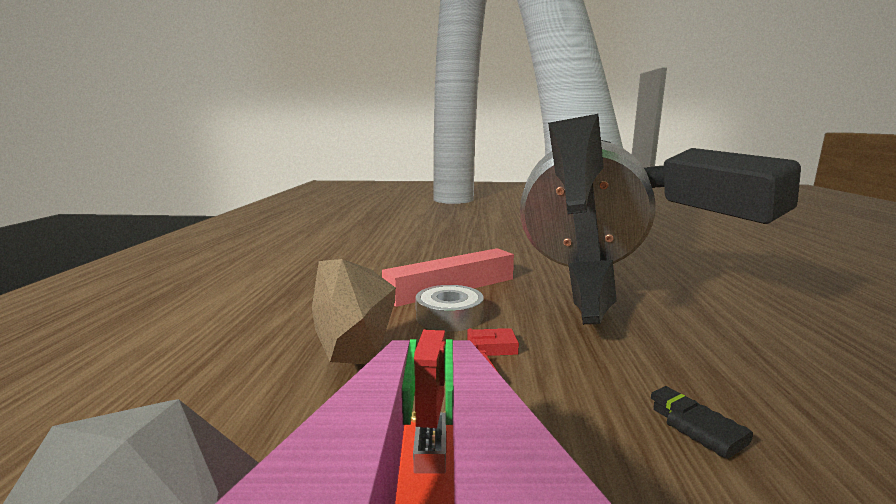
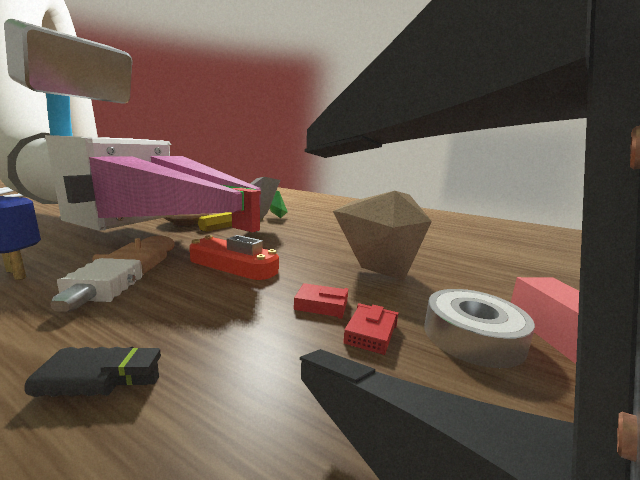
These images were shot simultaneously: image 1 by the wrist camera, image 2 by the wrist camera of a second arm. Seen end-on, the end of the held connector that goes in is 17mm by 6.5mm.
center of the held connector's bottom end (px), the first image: (430, 410)
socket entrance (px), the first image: (430, 431)
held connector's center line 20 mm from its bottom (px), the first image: (429, 355)
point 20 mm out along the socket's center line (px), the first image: (429, 376)
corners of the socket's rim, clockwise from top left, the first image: (421, 414), (442, 414), (441, 450), (417, 450)
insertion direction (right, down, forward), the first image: [0.00, 0.96, 0.28]
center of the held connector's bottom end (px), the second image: (246, 229)
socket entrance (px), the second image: (244, 239)
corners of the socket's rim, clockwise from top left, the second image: (229, 238), (237, 235), (259, 240), (252, 243)
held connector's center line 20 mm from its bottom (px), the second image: (245, 196)
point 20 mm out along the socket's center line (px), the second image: (243, 207)
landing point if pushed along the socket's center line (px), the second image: (246, 240)
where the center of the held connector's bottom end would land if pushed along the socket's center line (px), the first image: (430, 428)
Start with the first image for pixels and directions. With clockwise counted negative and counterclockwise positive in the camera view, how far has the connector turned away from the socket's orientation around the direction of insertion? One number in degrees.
-7°
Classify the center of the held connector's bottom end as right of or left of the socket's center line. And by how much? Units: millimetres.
0 mm
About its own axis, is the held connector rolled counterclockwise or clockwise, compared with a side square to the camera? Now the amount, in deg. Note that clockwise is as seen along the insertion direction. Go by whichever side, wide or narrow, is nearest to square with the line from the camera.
clockwise, 10°
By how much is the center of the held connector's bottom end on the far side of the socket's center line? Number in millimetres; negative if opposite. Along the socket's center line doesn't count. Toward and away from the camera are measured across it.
1
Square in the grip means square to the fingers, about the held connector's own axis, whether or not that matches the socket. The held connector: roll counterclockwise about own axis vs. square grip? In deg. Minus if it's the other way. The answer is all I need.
-7
